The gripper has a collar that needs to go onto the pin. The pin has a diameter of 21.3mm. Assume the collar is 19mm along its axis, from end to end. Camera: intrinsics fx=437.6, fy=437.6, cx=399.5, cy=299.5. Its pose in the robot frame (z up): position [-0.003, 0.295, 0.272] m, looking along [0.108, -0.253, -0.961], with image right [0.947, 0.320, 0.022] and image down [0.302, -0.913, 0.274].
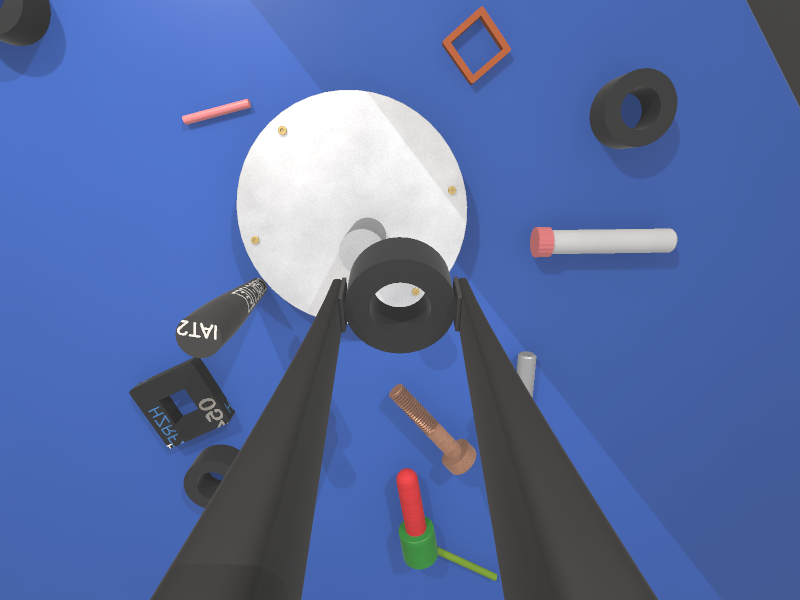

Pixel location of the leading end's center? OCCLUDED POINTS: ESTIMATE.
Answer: (399, 283)

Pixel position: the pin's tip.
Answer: (362, 252)

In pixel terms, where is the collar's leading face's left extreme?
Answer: (349, 283)

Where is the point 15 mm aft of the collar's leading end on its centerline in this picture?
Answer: (400, 303)

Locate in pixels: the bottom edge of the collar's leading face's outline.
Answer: (399, 325)

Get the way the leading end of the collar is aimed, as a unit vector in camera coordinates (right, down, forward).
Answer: [-0.01, -0.52, 0.85]

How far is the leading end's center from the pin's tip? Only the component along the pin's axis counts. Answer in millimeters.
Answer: Can't tell exactly from nearly end-on: about 29 to 50 mm. A side view would settle it.

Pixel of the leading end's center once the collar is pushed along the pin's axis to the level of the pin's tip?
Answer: (398, 266)

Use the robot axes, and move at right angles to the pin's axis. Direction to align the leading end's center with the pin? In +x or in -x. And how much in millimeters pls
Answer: -x, 17.9 mm

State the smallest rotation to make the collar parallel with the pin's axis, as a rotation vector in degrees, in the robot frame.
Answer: [-15, -4, 0]

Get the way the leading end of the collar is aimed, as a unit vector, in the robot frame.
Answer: [-0.08, 0.25, -0.96]

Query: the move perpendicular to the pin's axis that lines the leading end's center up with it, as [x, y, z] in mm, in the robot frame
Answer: [-17.9, 1.2, 0.0]

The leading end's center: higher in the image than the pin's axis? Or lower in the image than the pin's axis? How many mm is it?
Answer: lower, 6.9 mm

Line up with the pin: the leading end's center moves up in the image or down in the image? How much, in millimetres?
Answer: up, 6.9 mm

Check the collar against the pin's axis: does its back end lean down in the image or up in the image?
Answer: down

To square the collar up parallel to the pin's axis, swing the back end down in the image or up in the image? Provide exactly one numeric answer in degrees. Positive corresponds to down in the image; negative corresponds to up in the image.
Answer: -15

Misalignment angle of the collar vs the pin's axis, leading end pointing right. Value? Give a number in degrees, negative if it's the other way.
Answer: 1

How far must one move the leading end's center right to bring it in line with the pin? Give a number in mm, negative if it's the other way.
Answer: -16.6
